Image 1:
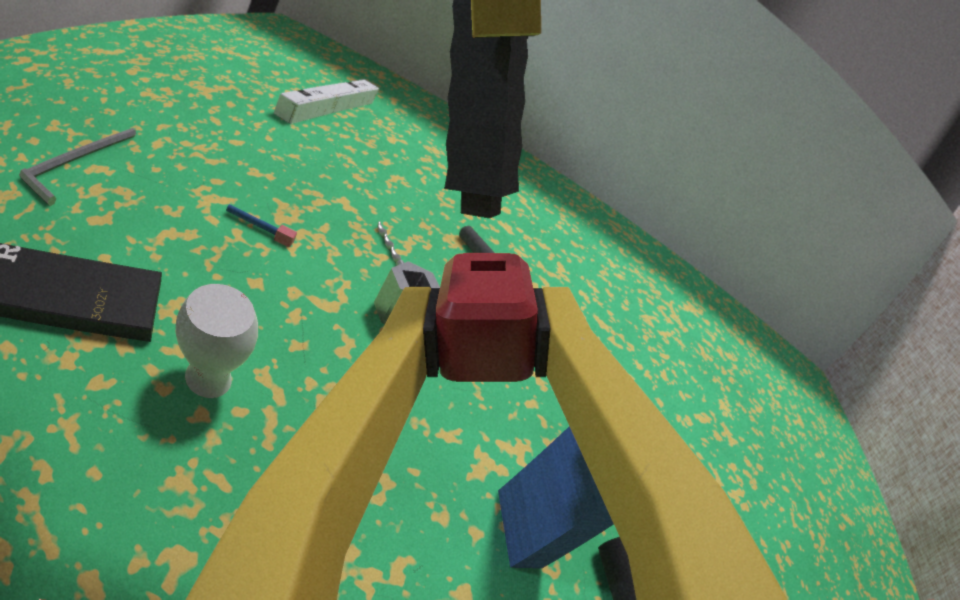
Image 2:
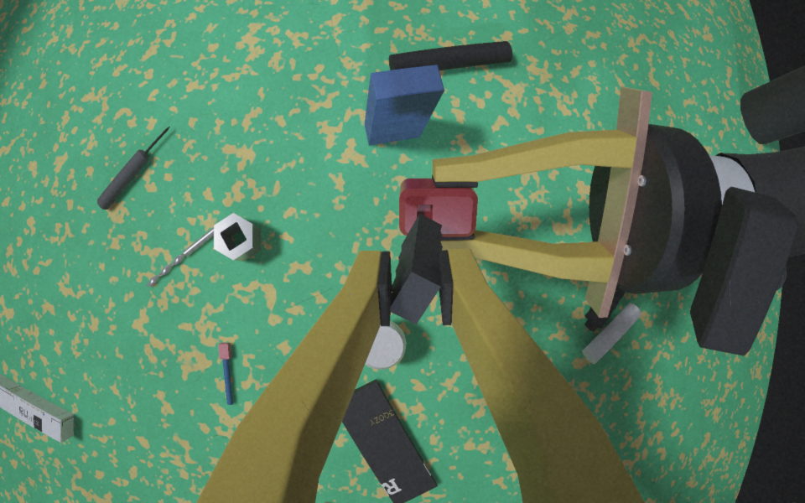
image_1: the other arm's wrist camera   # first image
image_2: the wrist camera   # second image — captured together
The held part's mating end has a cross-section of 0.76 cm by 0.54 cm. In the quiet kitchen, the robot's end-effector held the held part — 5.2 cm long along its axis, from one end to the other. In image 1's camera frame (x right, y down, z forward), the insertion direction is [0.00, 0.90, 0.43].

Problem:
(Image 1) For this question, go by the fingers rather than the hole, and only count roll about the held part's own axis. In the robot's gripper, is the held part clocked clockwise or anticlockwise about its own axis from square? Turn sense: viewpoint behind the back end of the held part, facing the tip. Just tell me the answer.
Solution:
clockwise
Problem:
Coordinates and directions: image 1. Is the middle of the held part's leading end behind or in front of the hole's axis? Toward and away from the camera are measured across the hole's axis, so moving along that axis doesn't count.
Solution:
behind
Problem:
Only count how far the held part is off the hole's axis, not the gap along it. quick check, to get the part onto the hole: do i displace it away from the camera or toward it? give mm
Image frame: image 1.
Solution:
toward the camera, 1 mm
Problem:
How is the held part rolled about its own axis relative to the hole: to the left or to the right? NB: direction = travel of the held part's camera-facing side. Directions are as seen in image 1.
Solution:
left
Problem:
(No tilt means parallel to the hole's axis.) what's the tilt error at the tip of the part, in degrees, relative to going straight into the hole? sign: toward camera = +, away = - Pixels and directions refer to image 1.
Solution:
+4°
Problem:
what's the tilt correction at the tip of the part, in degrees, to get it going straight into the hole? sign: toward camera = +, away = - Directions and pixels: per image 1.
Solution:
-4°
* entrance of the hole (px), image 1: (488, 265)
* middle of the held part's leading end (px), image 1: (480, 214)
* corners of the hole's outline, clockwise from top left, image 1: (470, 260), (505, 260), (506, 270), (470, 270)
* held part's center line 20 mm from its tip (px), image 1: (485, 126)
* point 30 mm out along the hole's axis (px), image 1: (488, 137)
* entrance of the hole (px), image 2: (424, 214)
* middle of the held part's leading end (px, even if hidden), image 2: (421, 230)
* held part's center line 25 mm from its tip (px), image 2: (418, 257)
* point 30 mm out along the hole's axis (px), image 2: (427, 246)
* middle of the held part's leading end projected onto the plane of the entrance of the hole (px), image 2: (421, 218)
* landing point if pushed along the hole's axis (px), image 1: (480, 263)
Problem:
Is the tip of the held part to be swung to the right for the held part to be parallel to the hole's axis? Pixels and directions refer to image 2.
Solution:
no
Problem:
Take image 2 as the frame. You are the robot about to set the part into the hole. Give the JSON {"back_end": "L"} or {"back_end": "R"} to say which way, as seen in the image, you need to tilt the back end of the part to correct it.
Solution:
{"back_end": "R"}
